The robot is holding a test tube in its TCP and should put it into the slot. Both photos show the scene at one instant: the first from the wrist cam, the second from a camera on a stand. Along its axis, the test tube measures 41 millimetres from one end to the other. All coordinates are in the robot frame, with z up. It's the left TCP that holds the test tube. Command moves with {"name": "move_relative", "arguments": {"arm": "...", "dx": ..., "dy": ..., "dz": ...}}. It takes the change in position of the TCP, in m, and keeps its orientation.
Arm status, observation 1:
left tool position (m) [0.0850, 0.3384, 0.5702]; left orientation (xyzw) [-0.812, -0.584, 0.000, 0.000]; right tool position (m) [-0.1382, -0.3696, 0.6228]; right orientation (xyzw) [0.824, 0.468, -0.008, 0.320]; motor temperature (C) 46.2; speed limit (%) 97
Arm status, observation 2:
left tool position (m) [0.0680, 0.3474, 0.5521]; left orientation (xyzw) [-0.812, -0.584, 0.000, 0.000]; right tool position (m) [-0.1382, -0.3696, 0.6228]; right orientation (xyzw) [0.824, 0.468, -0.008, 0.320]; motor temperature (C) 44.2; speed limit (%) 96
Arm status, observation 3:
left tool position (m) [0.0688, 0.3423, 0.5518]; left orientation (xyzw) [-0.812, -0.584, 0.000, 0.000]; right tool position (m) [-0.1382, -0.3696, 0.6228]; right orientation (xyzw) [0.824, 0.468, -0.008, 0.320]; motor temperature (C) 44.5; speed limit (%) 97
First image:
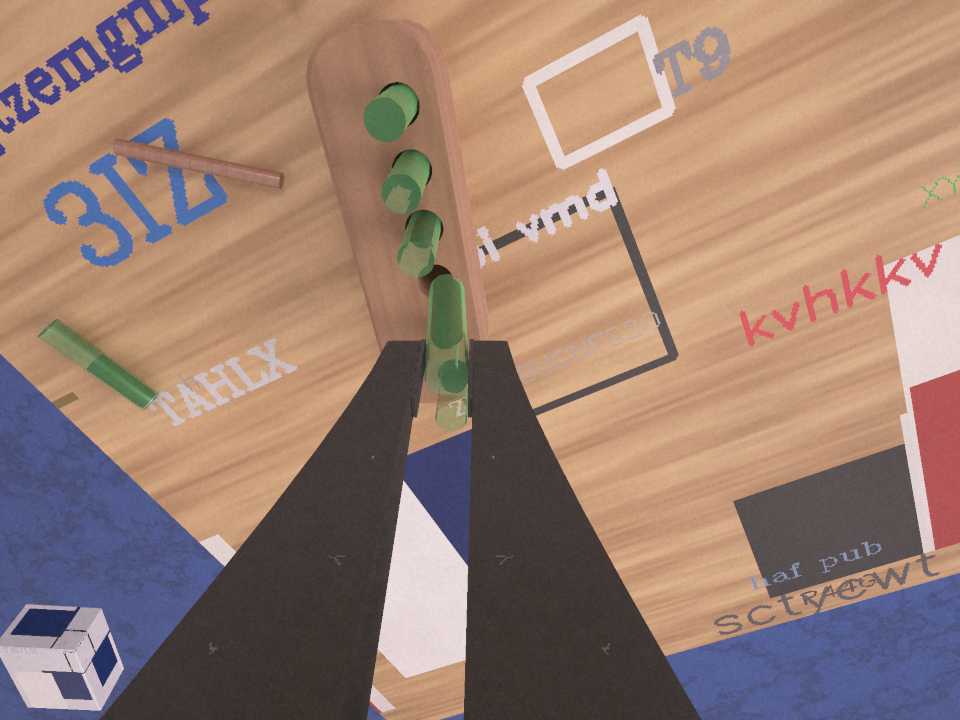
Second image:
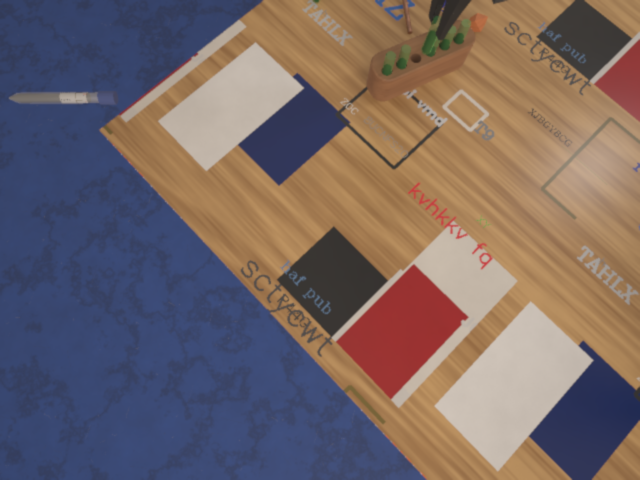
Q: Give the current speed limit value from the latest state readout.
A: 97%
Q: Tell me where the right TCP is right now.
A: [-0.1382, -0.3696, 0.6228]
